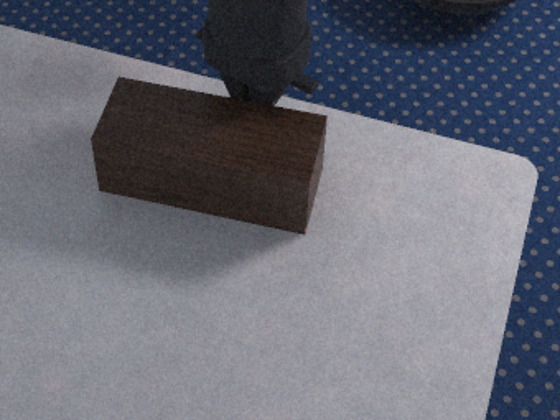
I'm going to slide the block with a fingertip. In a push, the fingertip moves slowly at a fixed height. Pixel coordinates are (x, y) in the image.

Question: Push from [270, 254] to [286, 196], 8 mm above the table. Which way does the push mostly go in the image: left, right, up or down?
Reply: up

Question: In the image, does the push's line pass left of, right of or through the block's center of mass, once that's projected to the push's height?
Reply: Right of it

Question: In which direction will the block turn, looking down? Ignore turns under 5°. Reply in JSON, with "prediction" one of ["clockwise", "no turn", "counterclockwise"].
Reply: {"prediction": "counterclockwise"}
